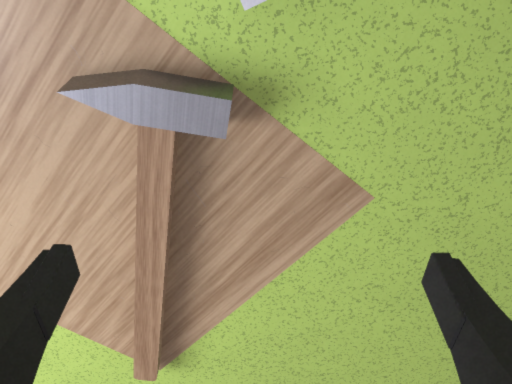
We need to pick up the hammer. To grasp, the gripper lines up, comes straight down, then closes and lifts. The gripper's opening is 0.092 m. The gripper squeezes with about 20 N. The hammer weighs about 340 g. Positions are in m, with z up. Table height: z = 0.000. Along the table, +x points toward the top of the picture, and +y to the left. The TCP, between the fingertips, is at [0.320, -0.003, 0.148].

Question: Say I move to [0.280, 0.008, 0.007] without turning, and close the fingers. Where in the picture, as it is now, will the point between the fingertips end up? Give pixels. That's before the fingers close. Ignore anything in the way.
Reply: [238, 141]

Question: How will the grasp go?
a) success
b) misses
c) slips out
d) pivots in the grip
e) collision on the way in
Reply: e

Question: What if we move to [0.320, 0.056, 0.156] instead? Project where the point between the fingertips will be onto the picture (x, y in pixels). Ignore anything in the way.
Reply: [14, 286]
